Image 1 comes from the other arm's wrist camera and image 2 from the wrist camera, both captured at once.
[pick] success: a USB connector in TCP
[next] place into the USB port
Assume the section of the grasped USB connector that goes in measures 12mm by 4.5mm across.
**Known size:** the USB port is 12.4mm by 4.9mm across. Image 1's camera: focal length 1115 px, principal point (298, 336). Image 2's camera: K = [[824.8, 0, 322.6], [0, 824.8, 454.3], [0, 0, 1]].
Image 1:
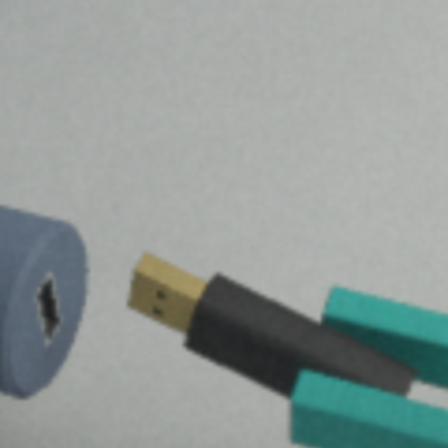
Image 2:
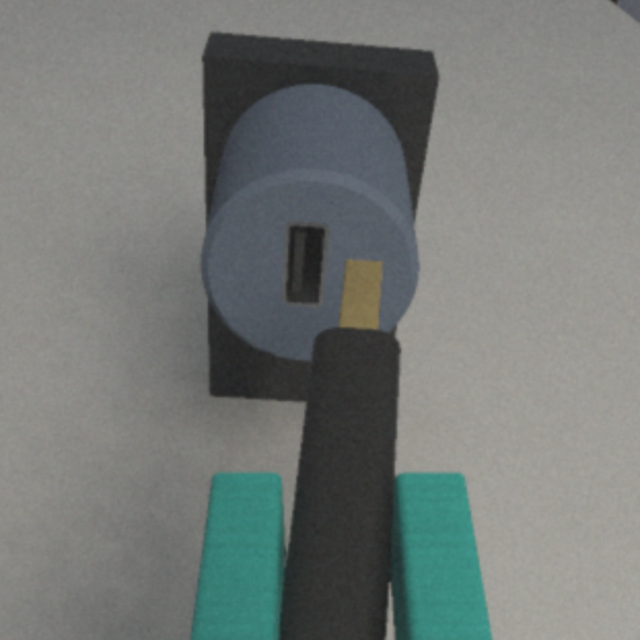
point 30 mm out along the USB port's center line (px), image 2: (298, 401)
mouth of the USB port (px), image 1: (48, 308)
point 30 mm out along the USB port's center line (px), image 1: (213, 353)
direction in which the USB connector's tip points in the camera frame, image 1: [-0.90, -0.44, 0.02]
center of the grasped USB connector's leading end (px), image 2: (362, 294)

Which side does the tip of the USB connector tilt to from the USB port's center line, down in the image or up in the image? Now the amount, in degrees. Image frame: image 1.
up, 11.1°

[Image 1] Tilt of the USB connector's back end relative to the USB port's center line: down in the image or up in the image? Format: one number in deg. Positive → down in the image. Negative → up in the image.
+11.1

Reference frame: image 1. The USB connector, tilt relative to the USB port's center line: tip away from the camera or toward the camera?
toward

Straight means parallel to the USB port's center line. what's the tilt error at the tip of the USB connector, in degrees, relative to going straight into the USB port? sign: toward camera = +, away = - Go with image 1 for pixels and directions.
+8.5°
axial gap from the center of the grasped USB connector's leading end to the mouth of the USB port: 13.3 mm
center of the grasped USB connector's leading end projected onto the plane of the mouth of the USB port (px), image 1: (63, 261)
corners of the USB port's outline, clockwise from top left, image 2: (289, 224), (325, 227), (318, 304), (285, 301)
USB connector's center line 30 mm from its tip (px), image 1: (293, 356)
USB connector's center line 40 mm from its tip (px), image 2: (338, 581)
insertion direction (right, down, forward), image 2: [0.01, -0.69, 0.72]

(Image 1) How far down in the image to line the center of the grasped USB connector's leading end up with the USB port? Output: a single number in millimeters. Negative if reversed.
+8.6
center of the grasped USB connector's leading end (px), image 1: (135, 279)

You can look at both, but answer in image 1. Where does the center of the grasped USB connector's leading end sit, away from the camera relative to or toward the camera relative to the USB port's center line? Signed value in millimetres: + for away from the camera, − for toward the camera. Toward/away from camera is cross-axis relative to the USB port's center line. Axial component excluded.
+1.0

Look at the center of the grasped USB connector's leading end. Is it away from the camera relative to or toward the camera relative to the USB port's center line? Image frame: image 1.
away
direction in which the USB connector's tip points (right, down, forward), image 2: [0.09, -0.83, 0.54]
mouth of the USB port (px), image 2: (304, 265)
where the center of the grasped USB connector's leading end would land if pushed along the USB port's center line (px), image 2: (360, 241)
